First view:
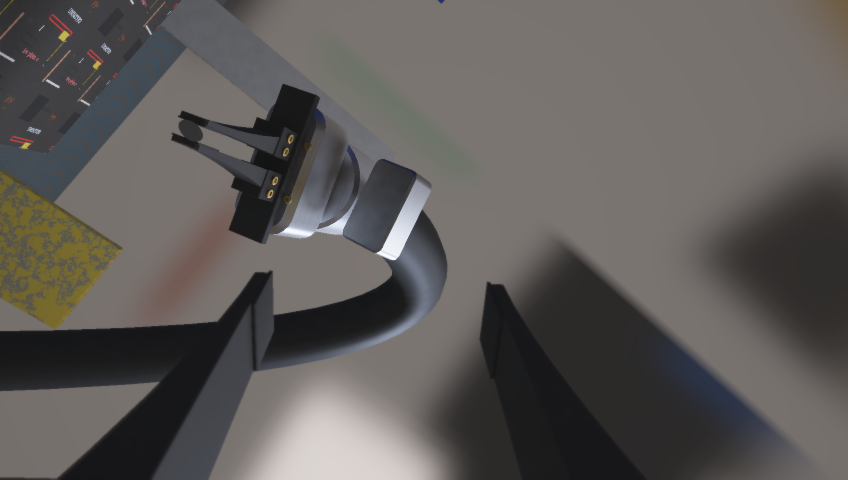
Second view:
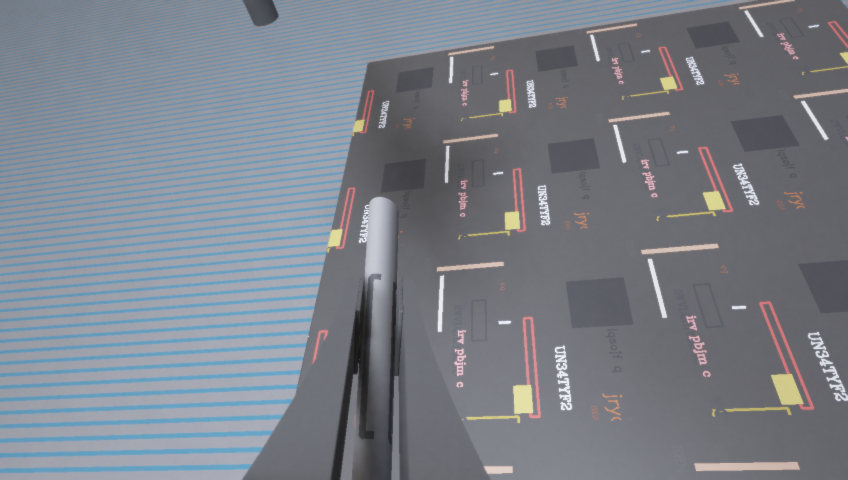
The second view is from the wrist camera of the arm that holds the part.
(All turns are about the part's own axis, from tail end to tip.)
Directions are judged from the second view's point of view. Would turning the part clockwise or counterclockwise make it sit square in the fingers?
Clockwise
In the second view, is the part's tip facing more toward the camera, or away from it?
Away
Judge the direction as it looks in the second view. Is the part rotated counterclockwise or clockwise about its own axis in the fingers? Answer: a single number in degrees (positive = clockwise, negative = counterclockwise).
-21
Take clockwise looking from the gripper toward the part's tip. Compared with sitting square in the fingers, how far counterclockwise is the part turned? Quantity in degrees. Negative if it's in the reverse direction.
21
